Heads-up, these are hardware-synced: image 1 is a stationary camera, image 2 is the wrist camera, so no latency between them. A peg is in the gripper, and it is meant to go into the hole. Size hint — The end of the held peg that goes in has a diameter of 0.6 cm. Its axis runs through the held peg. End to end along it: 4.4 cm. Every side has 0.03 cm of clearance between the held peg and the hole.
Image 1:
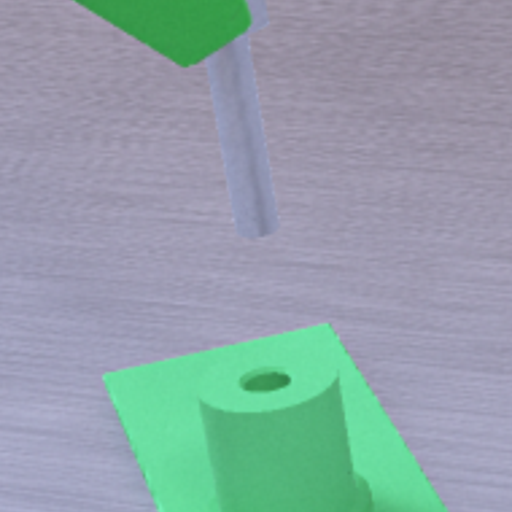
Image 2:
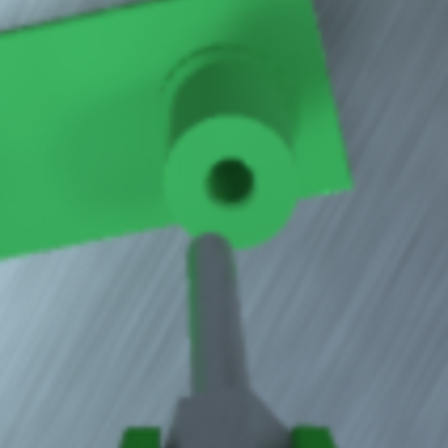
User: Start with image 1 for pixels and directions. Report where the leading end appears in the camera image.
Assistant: (257, 228)
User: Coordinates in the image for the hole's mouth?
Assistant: (267, 379)
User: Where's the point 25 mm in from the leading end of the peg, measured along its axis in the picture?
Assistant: (228, 57)
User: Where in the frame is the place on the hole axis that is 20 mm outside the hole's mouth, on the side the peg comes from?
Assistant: (244, 248)
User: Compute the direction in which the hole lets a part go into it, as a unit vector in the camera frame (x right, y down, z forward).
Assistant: [0.08, 0.87, 0.49]
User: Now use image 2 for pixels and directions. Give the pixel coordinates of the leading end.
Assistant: (210, 256)
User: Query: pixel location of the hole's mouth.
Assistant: (230, 182)
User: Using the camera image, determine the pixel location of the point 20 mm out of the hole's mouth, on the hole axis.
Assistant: (235, 266)
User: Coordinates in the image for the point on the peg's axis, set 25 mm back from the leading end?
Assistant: (222, 409)
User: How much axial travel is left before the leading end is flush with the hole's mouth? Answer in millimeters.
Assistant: 21.4 mm
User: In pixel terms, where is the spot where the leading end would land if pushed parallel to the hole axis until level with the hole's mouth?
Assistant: (209, 168)
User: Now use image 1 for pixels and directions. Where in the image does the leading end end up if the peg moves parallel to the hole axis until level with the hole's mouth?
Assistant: (281, 367)
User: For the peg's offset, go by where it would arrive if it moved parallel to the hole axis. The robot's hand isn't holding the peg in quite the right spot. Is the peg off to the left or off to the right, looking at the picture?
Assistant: It's off to the right.
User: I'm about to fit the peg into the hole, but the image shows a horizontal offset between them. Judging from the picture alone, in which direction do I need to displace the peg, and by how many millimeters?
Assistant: Left, 2.2 mm.
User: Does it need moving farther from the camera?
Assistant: No.
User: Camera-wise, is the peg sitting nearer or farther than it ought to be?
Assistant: farther
